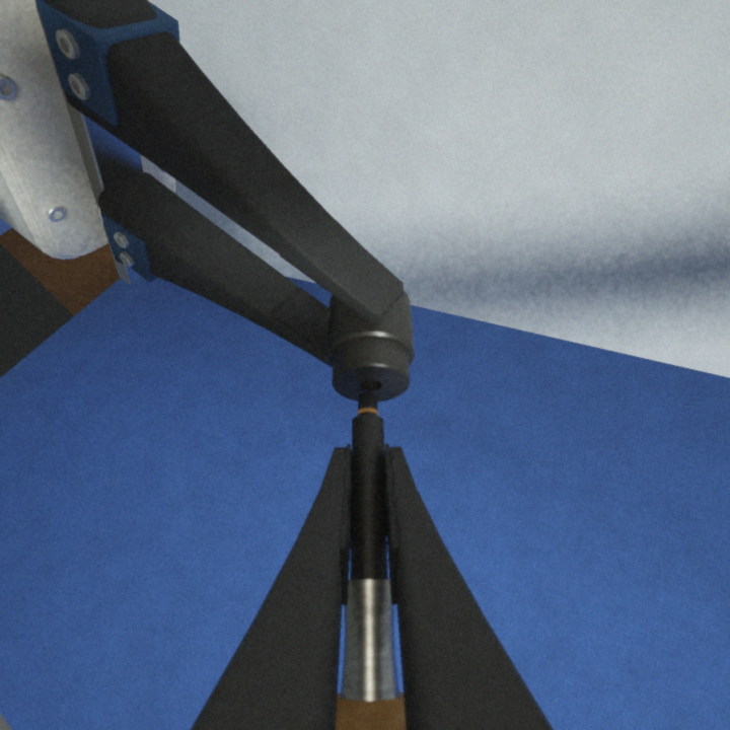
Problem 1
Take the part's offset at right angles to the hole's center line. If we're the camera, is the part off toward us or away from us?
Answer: away from us
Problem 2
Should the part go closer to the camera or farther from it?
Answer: Closer
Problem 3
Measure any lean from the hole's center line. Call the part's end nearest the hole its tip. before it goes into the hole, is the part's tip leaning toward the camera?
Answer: yes
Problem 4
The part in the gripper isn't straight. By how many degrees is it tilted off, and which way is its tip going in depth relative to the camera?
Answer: 2°, tip toward the camera
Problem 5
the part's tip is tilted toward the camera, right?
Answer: yes
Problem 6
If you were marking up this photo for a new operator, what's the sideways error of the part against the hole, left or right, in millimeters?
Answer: Left, 0.8 mm
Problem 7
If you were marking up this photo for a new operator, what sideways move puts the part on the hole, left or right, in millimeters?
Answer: Right, 0.8 mm
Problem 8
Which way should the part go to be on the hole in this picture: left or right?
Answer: right
